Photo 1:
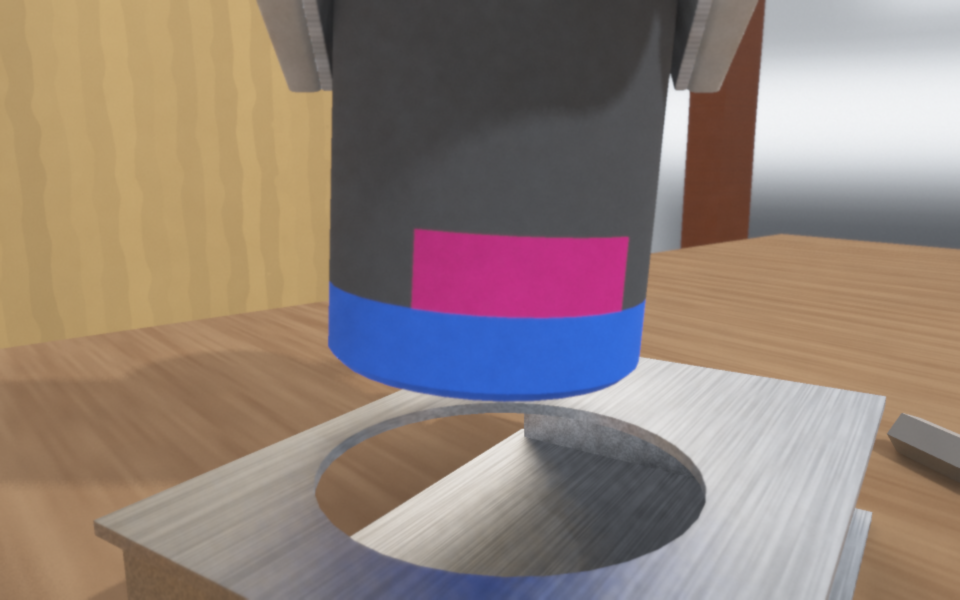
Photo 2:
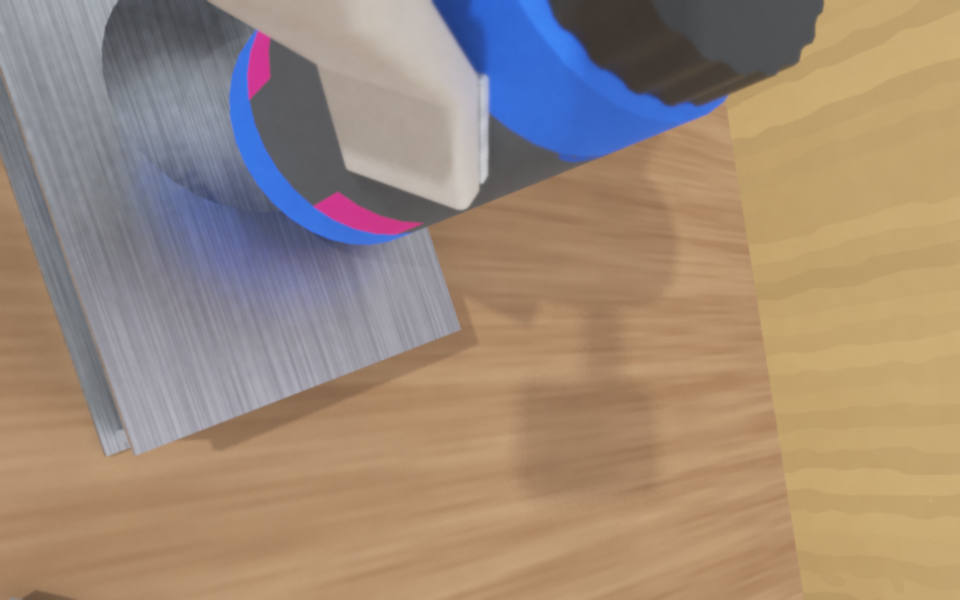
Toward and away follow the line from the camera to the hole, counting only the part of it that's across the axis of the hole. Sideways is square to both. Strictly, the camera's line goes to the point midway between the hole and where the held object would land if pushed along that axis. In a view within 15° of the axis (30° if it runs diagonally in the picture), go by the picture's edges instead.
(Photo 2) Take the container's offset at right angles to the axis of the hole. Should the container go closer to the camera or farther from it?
Closer
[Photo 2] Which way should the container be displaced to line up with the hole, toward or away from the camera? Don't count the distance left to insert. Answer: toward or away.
toward
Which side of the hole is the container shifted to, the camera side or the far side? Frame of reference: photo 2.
The far side, 5.8 mm.
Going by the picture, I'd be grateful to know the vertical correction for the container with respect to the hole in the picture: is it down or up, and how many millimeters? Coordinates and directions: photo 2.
Up, 24.1 mm
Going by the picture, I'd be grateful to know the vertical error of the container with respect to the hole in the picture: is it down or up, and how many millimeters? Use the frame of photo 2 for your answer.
Down, 24.1 mm
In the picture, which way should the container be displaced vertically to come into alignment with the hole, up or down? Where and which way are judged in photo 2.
Up
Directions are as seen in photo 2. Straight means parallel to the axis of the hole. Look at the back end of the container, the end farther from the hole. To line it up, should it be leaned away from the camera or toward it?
Away
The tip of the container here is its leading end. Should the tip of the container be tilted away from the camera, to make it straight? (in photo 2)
No
